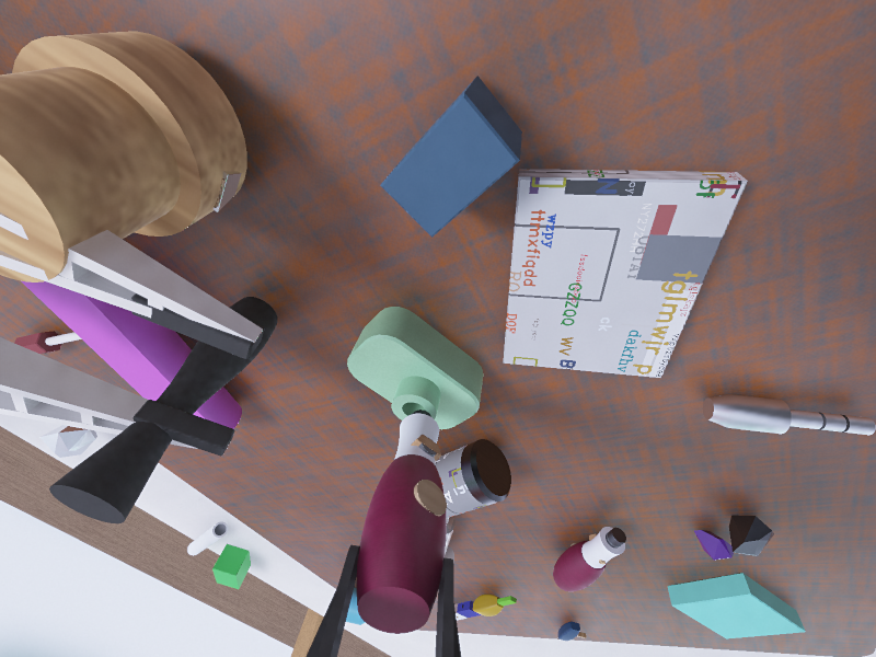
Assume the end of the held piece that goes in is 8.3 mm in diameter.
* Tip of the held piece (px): (421, 418)
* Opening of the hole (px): (413, 410)
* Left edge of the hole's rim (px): (402, 407)
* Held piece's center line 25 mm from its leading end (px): (414, 464)
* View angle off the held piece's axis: 36 degrees
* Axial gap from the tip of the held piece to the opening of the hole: 2 mm
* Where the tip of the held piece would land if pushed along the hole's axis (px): (422, 414)
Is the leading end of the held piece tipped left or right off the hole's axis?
Left
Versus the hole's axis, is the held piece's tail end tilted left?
No
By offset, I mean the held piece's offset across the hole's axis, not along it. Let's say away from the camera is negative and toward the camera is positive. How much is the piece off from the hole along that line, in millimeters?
-1 mm
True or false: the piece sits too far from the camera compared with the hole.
True
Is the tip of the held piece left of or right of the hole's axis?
Right
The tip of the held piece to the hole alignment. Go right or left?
Left
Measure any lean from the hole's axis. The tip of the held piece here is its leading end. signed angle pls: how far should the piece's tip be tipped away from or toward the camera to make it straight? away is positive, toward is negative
-17°
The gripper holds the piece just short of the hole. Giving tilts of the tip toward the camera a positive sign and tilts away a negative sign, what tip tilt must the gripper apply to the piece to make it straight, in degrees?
+17°
